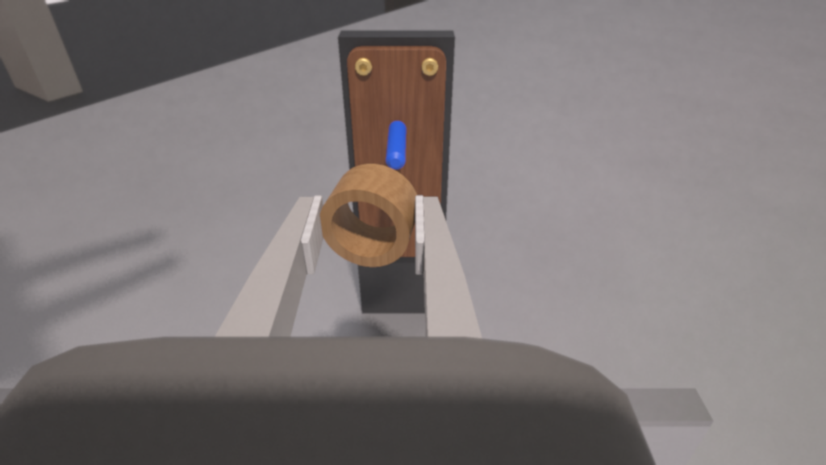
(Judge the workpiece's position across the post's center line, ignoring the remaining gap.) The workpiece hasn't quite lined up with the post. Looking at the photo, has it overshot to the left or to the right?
It has overshot to the left.
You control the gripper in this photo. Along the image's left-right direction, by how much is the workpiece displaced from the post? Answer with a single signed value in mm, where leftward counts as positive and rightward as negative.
+4.2 mm
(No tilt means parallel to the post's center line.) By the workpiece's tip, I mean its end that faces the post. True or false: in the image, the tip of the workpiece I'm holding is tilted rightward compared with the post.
True
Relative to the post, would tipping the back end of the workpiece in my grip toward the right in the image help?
Yes
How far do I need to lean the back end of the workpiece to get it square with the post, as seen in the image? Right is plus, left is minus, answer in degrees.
11°
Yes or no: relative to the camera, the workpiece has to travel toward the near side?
No
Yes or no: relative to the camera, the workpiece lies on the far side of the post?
No
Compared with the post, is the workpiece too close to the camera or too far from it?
Too close
